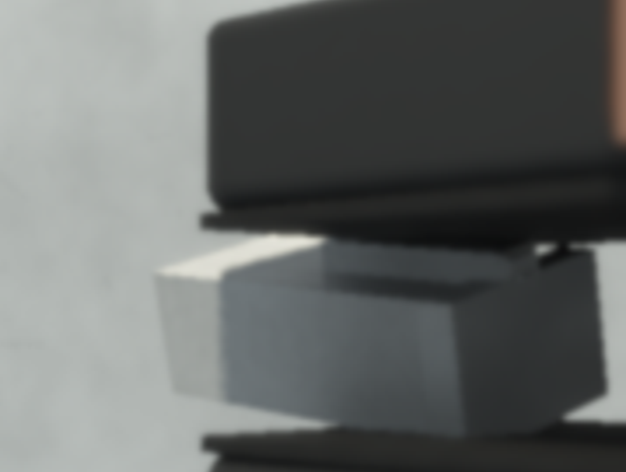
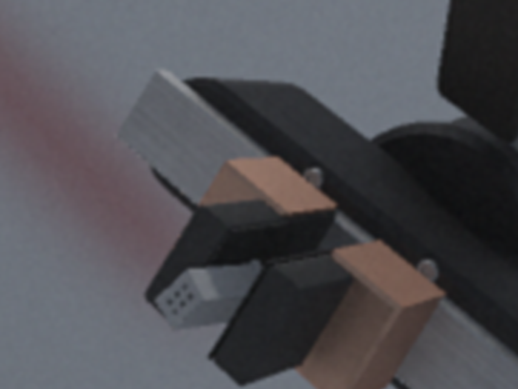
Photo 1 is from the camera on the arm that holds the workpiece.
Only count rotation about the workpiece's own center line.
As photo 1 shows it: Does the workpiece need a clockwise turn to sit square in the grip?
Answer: Yes
